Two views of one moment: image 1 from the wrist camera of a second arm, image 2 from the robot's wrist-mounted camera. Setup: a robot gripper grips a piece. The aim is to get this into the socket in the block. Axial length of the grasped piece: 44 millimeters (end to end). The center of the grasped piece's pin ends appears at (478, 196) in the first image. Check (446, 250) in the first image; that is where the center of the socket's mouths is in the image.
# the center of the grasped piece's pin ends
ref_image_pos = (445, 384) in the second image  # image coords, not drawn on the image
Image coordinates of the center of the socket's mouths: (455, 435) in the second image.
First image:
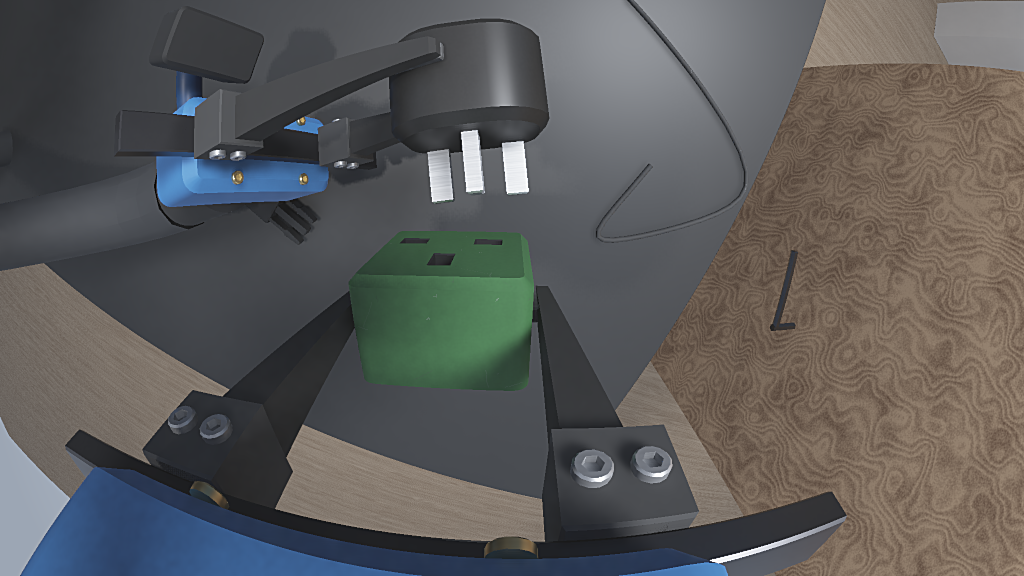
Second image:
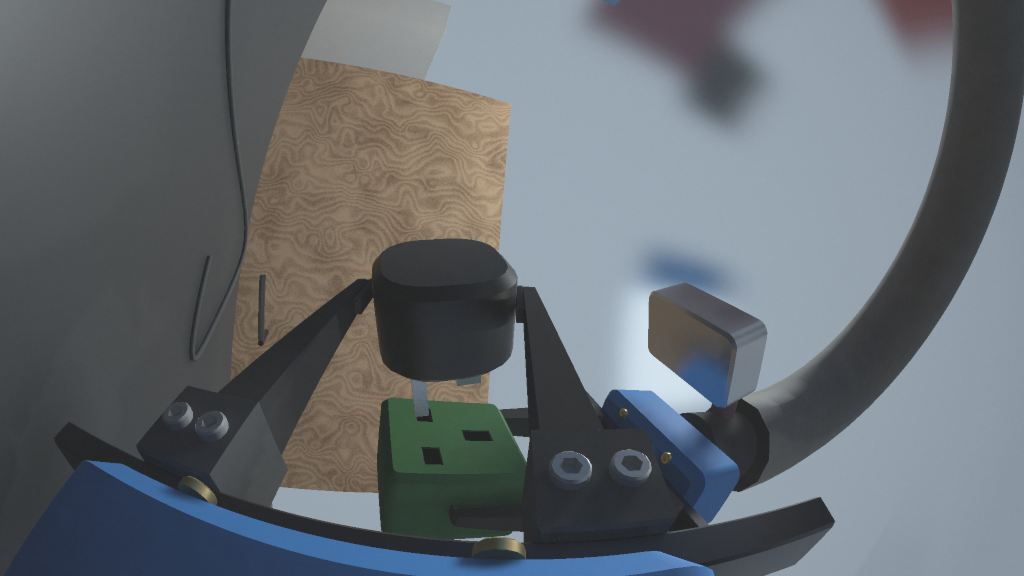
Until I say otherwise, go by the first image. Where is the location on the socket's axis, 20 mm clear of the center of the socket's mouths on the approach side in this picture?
(445, 177)
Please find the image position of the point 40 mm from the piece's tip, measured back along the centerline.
(465, 60)
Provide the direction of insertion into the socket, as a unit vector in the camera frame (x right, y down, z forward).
[-0.03, 0.92, 0.38]
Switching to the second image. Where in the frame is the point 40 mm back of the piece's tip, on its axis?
(442, 272)
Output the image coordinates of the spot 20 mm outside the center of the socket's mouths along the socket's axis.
(466, 384)
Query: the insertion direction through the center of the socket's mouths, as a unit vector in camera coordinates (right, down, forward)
[-0.23, 0.95, 0.23]
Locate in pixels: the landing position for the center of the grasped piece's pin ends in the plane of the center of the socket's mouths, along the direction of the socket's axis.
(439, 419)
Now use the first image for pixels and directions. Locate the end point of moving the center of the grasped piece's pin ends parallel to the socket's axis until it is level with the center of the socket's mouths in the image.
(478, 246)
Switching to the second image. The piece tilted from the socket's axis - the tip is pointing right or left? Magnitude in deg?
Right, 10°
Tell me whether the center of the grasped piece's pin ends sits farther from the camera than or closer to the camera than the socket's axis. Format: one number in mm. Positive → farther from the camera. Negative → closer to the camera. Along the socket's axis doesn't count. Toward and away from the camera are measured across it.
+6.9
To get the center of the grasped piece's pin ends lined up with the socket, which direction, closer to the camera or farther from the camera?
Closer
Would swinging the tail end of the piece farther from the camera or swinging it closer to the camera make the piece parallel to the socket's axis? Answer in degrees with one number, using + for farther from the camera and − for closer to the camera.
+11
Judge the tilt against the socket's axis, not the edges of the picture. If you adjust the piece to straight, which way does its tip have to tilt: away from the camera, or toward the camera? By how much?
Toward the camera, 11 degrees
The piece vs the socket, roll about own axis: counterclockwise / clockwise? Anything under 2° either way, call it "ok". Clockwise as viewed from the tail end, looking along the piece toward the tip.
ok
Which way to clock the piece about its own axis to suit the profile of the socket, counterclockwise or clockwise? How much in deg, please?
Clockwise, 1°
